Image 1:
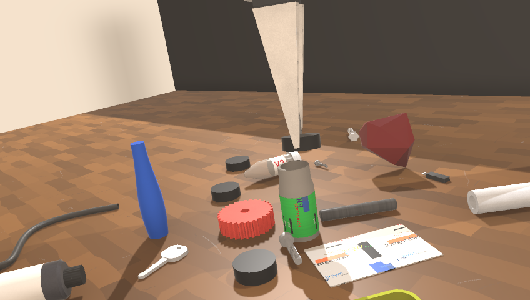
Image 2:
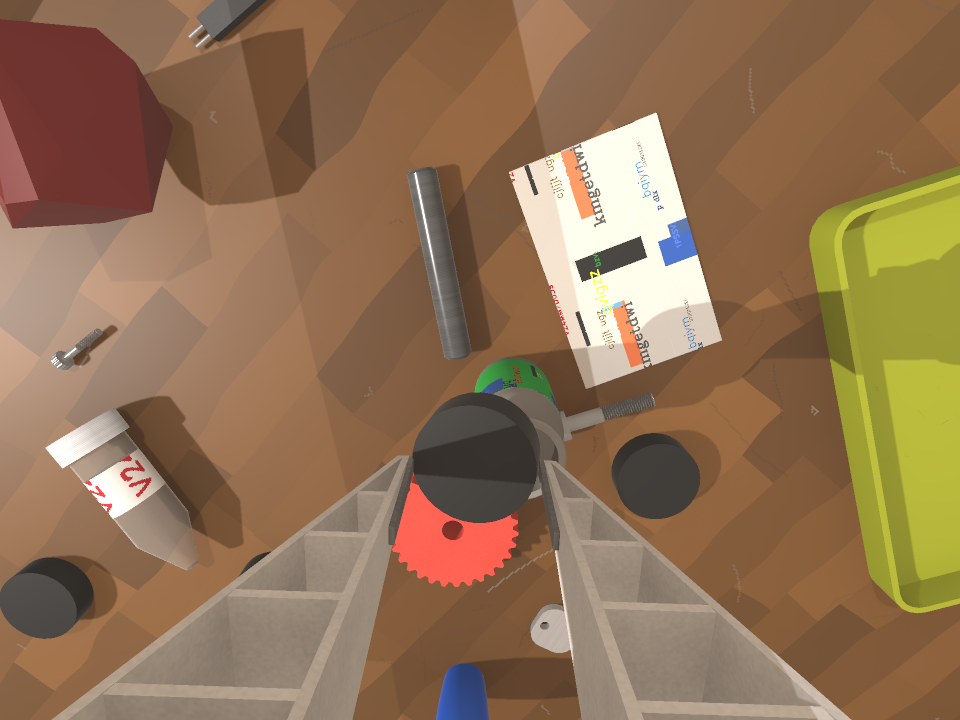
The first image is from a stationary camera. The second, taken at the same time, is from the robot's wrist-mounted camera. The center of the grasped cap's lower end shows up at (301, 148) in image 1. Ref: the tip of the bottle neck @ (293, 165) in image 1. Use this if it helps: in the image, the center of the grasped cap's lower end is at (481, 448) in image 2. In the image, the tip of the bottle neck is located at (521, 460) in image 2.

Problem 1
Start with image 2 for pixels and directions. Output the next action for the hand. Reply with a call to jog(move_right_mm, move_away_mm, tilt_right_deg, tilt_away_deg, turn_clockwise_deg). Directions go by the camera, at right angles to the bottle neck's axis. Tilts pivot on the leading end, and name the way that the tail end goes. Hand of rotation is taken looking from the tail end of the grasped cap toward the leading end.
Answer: jog(11.0, 8.6, 10, 1, 0)
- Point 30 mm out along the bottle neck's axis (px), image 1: (288, 129)
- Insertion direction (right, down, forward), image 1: [0.15, 0.95, 0.28]
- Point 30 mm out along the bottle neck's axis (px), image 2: (529, 513)
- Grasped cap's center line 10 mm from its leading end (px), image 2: (474, 463)
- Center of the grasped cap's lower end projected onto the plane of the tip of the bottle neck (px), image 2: (481, 434)
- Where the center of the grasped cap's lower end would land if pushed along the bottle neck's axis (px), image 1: (303, 159)
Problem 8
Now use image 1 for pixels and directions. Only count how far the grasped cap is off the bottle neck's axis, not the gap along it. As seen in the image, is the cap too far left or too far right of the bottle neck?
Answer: Too far right
